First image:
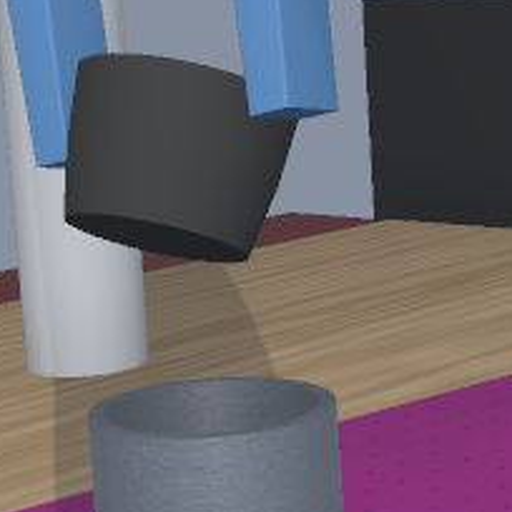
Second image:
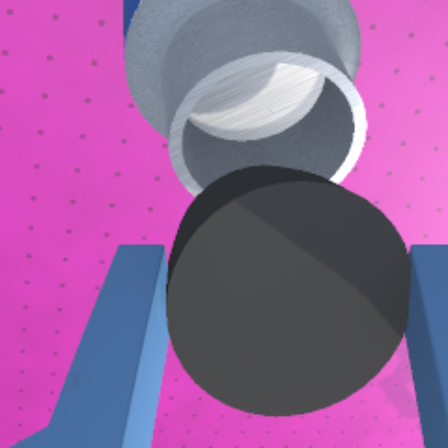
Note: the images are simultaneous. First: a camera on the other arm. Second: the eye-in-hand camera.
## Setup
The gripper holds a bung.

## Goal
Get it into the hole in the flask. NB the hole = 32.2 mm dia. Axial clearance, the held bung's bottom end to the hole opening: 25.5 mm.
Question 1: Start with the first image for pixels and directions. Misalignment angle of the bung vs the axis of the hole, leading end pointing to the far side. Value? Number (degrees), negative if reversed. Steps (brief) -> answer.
If it were straight, the bung would be seen about 81° from end-on
It's seen about 99° from end-on
Its tail end leans 99 - 81 = 18° to the far side, so its leading end points to the near side
Final answer: -18

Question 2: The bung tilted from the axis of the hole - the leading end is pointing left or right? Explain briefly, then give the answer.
Leading end at (156, 238)
20 mm back along its center line: (184, 109)
If it were straight, that would be at (146, 103)
The difference has a component of 38.1 px right
At about 6.83 px/mm, that's 38.1 / 6.83 = 5.6 mm
Its tail end leans asin(5.6 / 20) = 16° that way, so its leading end points left
Final answer: left

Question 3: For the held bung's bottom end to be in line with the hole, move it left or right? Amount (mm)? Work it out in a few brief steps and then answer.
Leading end at (156, 238), hole at (211, 405)
Gap along the axis ≈ 25.5 mm
Pushed straight in, it lands at (168, 407)
Its miss has a component of 43.1 px left
Scale that way ≈ 6.75 px/mm
Offset = 43.1 / 6.75 = 6.4 mm
Final answer: 6.4 mm right

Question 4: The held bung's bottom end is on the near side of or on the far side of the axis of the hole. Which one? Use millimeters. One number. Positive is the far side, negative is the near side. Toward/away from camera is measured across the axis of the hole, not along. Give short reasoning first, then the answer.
The first image: leading end at (156, 238), hole at (211, 405)
The second image: leading end at (261, 250), hole at (269, 140)
Let g be the gap along the axis, d the offset away from the first image's camera, and s the offset to the right in the first image
s ≈ -6.4 mm
In the first image it looks 25.0 mm out along the axis: 0.97 g + 0.24 d = 25.0
In the second image it looks 16.4 mm out along the axis: 0.6 g - 0.74 d - 0.32 s = 16.4
Solving: g = 25.5 mm, d = 1.3 mm
Final answer: 1.3
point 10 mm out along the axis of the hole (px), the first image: (207, 340)
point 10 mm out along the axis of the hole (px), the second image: (279, 173)
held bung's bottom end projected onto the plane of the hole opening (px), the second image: (238, 156)

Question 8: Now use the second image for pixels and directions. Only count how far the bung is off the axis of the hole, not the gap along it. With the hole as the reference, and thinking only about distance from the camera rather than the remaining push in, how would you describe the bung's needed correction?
Closer to the camera

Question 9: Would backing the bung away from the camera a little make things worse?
Yes

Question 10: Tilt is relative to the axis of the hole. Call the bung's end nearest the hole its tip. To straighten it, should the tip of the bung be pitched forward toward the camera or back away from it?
The tip should be pitched forward toward the camera.

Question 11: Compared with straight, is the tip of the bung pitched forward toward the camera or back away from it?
The tip is pitched back away from the camera.
